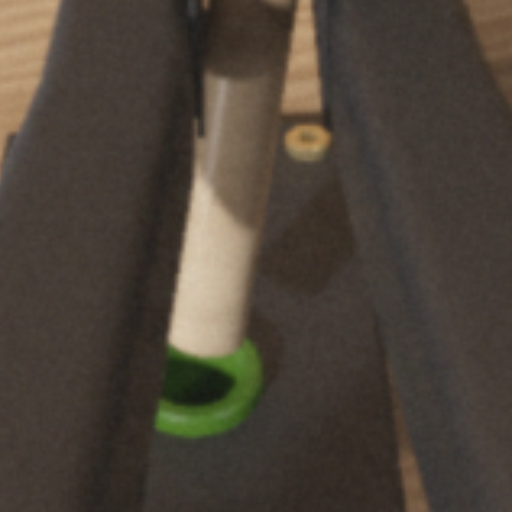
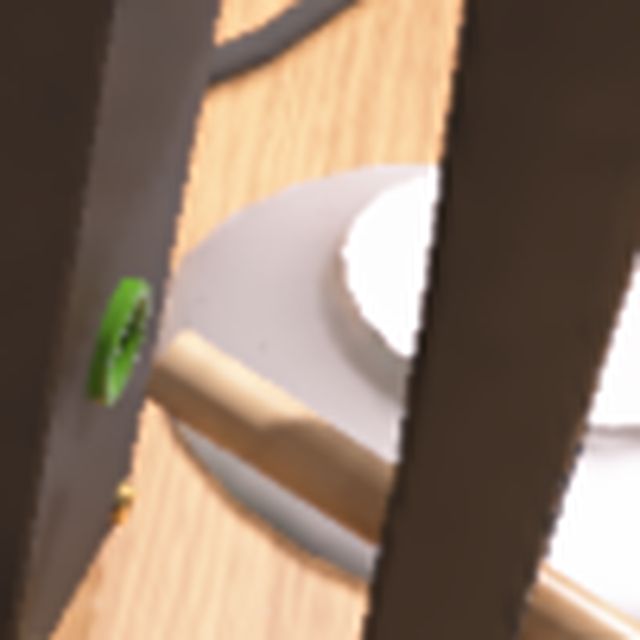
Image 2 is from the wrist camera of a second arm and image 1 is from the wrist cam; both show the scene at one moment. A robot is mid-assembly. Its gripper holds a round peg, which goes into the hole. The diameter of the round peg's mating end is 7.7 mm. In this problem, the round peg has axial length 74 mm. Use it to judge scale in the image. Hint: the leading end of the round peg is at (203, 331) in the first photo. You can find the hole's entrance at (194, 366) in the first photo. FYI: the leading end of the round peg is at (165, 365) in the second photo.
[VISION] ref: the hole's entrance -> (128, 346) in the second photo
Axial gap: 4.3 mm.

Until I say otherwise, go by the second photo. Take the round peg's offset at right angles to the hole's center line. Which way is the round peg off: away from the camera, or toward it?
toward
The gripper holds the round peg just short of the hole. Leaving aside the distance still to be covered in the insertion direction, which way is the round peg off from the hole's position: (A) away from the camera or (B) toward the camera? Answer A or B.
B
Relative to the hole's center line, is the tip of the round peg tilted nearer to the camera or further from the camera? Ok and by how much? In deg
2° further
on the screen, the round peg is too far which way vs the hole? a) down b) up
a
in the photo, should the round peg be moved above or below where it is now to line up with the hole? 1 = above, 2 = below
1
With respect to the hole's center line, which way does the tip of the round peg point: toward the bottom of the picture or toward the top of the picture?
Up
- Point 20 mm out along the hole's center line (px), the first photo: (179, 195)
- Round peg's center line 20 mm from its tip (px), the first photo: (233, 134)
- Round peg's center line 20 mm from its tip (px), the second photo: (335, 475)
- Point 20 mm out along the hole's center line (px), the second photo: (320, 406)
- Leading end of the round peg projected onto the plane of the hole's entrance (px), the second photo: (124, 352)
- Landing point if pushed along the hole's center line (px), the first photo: (206, 366)
